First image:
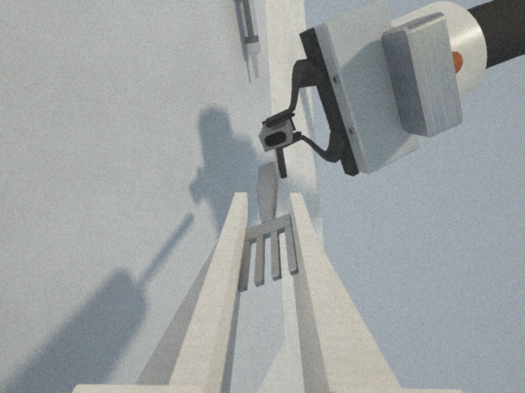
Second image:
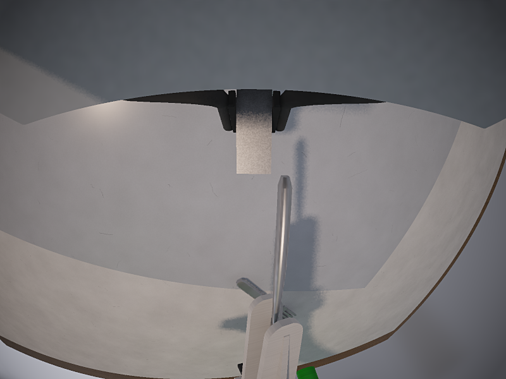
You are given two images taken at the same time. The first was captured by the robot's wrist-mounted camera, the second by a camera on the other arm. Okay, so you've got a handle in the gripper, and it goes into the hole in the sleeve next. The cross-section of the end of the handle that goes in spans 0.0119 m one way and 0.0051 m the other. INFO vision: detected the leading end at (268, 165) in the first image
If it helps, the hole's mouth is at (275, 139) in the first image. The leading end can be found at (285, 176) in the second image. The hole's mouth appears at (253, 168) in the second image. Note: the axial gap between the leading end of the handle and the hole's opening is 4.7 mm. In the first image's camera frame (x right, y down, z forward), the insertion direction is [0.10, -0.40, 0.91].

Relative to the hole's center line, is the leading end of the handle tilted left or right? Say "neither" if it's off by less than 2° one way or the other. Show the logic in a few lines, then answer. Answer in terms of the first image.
Leading end at (268, 165)
50 mm back along its center line: (268, 194)
If it were straight, that would be at (259, 198)
The difference has a component of 7.4 px right
At about 2.09 px/mm, that's 7.4 / 2.09 = 3.5 mm
Its rear end leans asin(3.5 / 50) = 4° that way, so its leading end points left
=> Left
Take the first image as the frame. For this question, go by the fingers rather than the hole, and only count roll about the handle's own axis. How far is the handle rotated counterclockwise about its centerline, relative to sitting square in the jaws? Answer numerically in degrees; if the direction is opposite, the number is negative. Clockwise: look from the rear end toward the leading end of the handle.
+22
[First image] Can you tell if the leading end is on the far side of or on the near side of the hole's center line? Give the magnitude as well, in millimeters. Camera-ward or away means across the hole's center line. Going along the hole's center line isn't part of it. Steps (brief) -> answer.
The first image: leading end at (268, 165), hole at (275, 139)
The second image: leading end at (285, 176), hole at (253, 168)
Let g be the gap along the axis, d the offset away from the first image's camera, and s the offset to the right in the first image
s ≈ 0.0 mm
In the first image it looks 16.3 mm out along the axis: 0.26 g + 0.97 d = 16.3
In the second image it looks 2.9 mm out along the axis: 0.98 g - 0.11 d + 0.15 s = 2.9
Solving: g = 4.7 mm, d = 15.5 mm
=> Far side, 15.5 mm
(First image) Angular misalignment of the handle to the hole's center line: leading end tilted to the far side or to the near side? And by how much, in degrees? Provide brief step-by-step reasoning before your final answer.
Leading end at (268, 165)
50 mm back along its center line: (268, 194)
If it were straight, that would be at (259, 198)
The difference has a component of 6.2 px to the near side
At about 1.9 px/mm, that's 6.2 / 1.9 = 3.3 mm
Its rear end leans asin(3.3 / 50) = 4° that way, so its leading end points to the far side
=> Far side, 4°
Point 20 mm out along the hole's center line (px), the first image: (272, 148)
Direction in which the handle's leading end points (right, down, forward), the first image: [0.02, -0.36, 0.93]
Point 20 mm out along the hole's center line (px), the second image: (253, 220)
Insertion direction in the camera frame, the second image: [0.01, -0.96, -0.28]
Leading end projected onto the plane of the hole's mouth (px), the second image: (285, 164)
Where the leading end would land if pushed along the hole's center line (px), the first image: (268, 162)
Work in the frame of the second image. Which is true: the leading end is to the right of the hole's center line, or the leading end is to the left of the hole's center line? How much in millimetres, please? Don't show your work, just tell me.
Right, 11.9 mm
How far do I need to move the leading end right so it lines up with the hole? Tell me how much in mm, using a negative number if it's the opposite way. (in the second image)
-11.9
